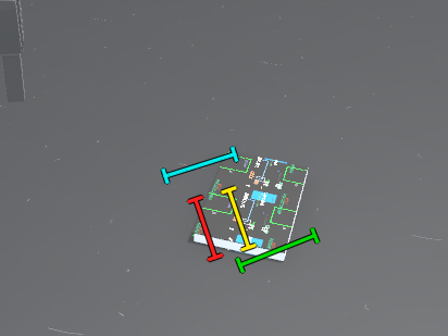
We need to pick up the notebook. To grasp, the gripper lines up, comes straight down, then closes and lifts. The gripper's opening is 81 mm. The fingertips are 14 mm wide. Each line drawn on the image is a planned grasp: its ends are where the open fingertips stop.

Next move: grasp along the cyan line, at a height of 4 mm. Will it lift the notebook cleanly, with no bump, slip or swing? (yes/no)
no
